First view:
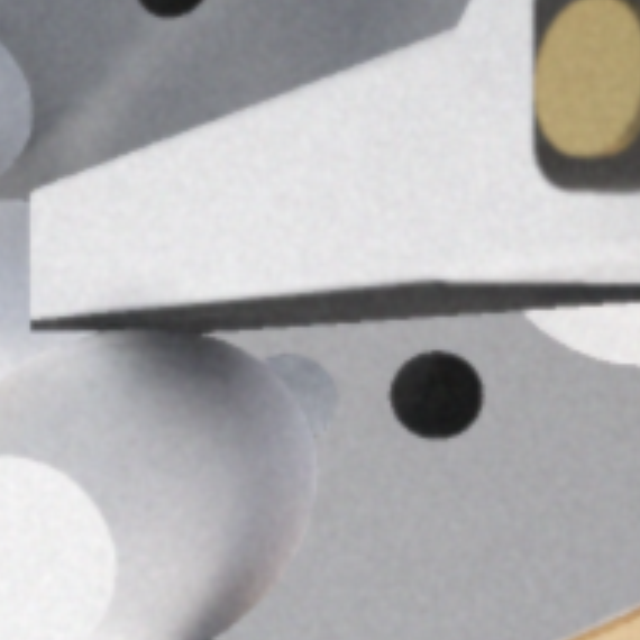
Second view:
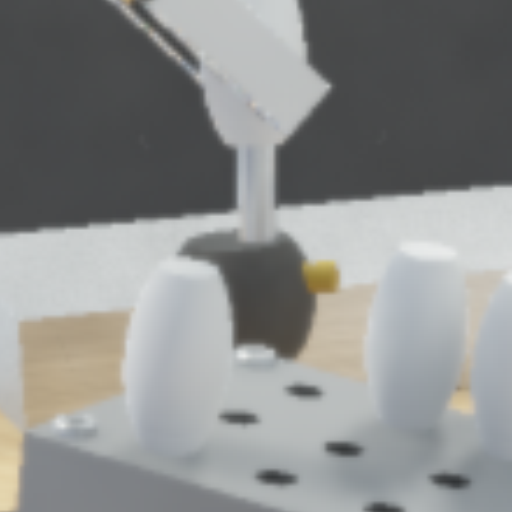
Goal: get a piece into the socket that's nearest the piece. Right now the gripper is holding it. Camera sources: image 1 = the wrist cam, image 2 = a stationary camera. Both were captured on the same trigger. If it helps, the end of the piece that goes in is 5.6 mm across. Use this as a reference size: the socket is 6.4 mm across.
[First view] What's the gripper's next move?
Swing the piece's back end 9° up in the image and 4° away from the camera, pivoting on its leading end. Then push it straight in.
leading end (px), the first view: (290, 398)
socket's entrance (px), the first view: (436, 395)
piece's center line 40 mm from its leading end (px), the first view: (40, 543)
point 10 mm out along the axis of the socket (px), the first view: (391, 395)
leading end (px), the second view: (258, 238)
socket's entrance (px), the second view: (238, 417)
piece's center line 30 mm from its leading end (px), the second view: (251, 43)
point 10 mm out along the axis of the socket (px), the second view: (245, 356)
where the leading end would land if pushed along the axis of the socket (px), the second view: (238, 417)
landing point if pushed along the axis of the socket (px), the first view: (435, 398)
